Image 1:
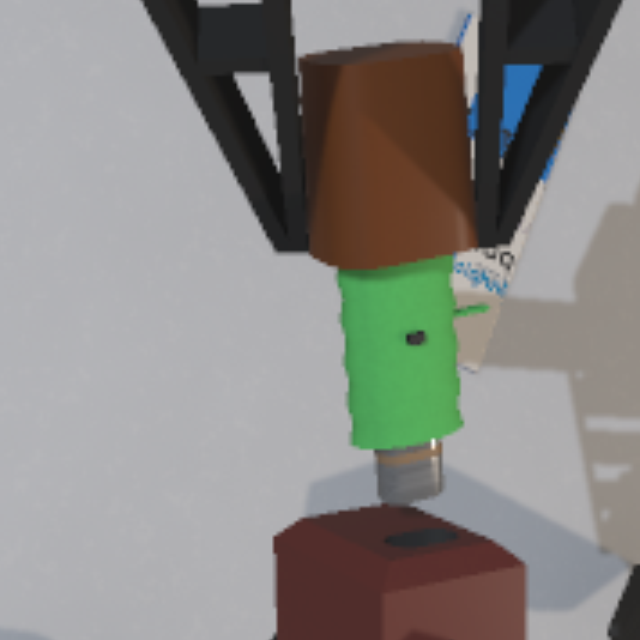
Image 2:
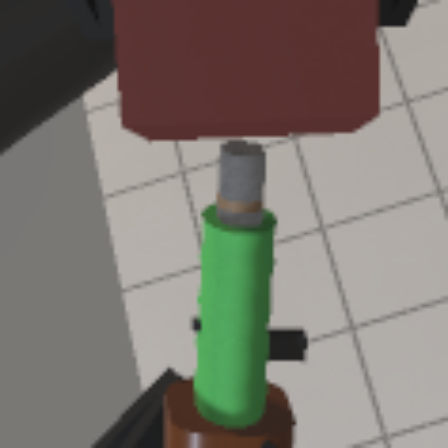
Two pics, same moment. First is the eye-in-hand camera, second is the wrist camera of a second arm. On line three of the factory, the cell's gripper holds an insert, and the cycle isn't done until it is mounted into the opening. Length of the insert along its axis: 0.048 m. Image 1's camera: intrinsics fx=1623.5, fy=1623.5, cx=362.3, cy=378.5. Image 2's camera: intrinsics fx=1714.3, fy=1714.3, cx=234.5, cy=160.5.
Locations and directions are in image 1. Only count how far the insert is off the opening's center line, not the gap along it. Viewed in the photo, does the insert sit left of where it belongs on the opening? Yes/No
Yes

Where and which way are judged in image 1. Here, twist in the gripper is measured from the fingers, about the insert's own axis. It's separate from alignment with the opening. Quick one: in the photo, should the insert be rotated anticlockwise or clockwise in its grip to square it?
It should be rotated clockwise in its grip.

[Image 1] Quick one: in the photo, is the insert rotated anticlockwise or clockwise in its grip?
It's rotated anticlockwise in its grip.

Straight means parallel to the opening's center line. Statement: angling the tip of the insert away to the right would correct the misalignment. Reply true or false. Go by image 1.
false

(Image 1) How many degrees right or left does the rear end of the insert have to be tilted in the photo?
3° right.

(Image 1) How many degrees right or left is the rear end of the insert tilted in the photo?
3° left.

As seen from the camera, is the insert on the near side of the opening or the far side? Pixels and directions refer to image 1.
far

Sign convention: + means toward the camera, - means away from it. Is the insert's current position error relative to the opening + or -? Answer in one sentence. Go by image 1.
The error is -.

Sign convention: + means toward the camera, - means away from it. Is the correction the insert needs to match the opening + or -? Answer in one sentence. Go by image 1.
The correction is +.

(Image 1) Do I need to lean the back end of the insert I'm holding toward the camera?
No.
